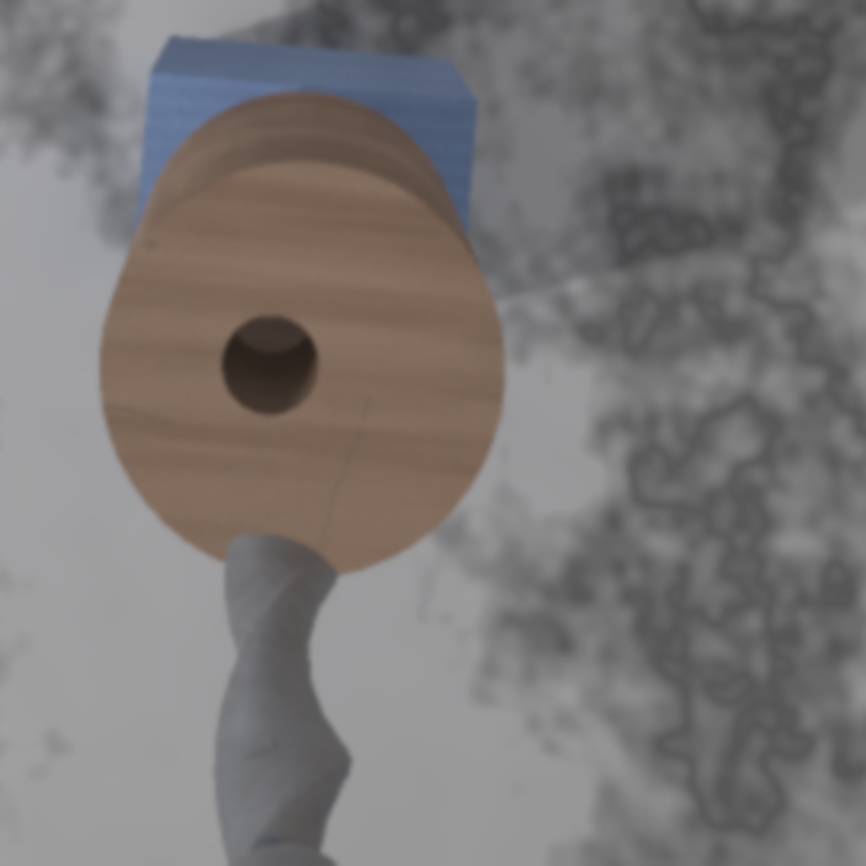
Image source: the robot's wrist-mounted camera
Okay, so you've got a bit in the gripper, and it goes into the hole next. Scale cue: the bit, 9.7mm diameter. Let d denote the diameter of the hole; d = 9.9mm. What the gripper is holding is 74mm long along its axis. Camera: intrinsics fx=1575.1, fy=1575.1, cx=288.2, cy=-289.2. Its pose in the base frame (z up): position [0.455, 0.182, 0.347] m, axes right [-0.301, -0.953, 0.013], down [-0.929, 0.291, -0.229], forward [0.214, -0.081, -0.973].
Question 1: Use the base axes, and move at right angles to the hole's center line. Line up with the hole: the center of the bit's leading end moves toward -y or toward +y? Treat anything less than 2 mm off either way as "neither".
neither

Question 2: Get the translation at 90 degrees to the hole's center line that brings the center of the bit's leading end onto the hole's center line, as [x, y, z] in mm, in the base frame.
[8.9, -1.5, 1.5]

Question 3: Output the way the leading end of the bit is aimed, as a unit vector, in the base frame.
[0.20, -0.07, -0.98]

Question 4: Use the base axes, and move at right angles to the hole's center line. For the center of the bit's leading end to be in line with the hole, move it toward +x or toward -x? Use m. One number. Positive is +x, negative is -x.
0.0089

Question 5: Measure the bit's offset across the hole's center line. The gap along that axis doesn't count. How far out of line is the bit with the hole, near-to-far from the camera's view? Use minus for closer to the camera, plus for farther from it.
+9.0 mm

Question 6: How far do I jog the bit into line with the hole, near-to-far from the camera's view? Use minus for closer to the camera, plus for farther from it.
-9.0 mm

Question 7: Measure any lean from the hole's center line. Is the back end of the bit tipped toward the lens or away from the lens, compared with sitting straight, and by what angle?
Away from the lens, 2.8°

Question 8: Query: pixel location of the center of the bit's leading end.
(281, 562)

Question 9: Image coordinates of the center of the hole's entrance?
(270, 365)

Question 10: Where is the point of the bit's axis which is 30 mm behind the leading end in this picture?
(283, 794)

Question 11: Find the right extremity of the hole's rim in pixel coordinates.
(319, 366)

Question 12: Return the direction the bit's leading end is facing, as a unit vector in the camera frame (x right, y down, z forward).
[-0.01, 0.02, 1.00]

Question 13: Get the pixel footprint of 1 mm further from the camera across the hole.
10.2

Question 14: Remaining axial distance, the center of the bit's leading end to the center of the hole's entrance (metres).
0.0224 m

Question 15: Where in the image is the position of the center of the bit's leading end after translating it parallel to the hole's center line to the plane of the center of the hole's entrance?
(282, 457)

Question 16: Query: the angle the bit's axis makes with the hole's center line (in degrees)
2.8 degrees
